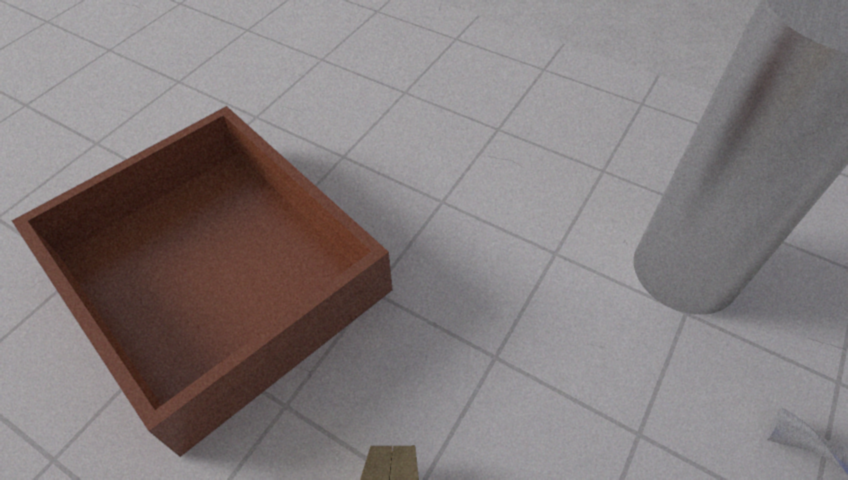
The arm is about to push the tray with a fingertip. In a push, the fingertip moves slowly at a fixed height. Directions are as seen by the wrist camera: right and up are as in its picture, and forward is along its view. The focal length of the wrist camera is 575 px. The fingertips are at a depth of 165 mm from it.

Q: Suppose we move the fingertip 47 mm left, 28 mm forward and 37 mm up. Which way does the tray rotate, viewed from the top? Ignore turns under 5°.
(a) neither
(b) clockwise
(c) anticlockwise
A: a
